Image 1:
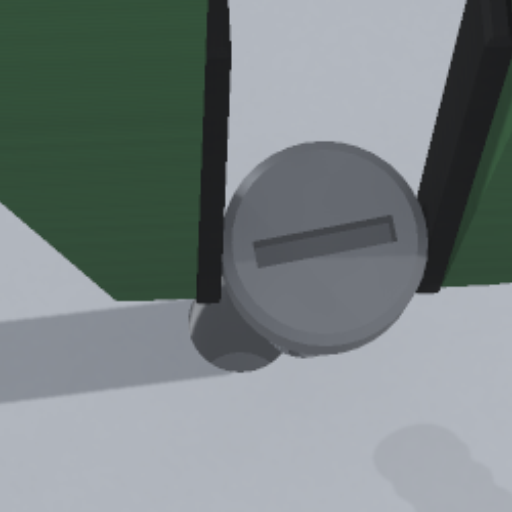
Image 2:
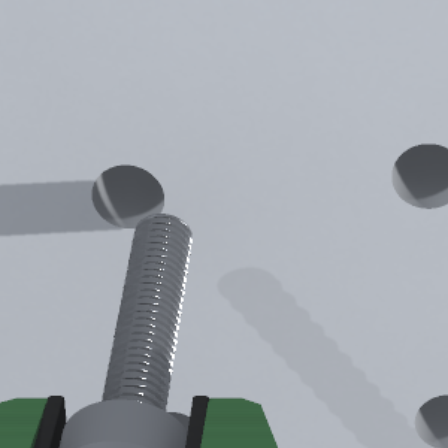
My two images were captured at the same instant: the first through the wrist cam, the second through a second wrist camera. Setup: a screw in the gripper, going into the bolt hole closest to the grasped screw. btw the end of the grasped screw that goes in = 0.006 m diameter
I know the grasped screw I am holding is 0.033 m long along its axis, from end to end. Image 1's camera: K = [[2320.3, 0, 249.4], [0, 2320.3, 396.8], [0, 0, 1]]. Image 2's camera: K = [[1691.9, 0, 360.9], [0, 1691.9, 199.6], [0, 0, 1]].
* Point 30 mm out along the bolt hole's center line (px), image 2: (78,364)
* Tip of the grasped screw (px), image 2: (163,234)
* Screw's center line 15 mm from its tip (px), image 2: (145,339)
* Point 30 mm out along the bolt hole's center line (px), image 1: (240,166)
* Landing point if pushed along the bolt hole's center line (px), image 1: (300,338)
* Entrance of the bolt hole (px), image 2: (128,197)
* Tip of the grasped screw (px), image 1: (302,316)
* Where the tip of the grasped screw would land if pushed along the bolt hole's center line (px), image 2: (169,209)
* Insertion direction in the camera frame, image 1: [0.00, 0.27, 0.96]
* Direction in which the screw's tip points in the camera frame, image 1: [-0.01, 0.09, 1.00]
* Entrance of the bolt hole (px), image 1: (240,322)
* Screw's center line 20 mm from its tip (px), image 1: (314,275)
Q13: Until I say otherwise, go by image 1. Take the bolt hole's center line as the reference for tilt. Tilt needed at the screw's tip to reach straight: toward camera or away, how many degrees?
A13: Toward, 10.8°
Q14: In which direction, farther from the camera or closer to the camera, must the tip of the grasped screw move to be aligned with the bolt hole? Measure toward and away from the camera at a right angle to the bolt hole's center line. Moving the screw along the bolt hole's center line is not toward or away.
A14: Farther
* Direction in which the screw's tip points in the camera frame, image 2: [0.02, -0.64, 0.77]
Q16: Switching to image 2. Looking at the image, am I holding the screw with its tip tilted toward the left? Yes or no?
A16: Yes
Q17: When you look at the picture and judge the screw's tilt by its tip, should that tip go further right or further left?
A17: The tip should go further right.
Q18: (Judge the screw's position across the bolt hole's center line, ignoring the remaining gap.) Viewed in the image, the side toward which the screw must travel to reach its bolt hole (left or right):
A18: Left
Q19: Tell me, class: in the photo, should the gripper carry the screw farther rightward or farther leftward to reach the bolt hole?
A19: It should carry it farther leftward.
